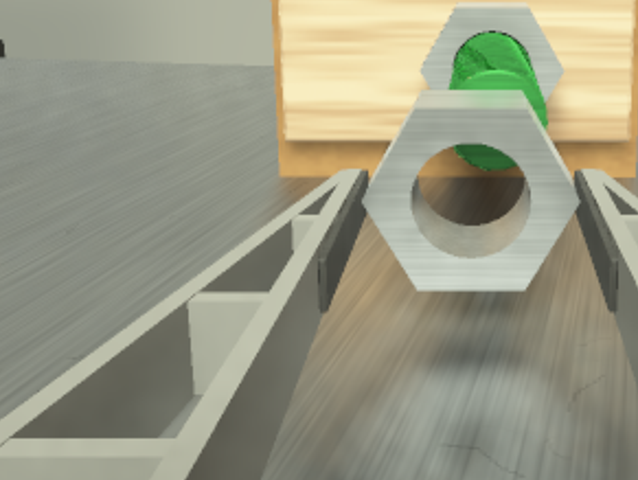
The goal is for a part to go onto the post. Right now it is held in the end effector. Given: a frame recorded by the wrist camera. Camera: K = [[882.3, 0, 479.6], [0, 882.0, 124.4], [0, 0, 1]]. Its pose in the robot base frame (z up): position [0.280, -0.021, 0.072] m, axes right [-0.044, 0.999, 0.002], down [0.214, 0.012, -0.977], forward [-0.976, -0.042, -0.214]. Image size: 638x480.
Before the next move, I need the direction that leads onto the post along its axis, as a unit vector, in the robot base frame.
[-1.00, -0.04, 0.00]
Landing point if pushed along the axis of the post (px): (471, 171)

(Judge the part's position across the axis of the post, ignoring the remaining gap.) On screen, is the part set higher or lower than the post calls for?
lower
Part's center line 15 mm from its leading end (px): (471, 198)

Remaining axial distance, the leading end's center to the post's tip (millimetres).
Unclear when looking along the axis: about 0 to 15 mm. A look from the side would help.
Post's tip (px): (496, 121)
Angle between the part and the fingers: 0°
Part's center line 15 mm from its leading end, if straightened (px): (471, 197)
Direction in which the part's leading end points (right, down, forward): [0.00, -0.22, 0.98]
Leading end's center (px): (471, 174)

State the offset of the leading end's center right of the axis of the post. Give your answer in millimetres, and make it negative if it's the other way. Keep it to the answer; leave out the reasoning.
-4.6

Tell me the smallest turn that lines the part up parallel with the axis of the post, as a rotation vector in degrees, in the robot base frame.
[0, 0, 0]
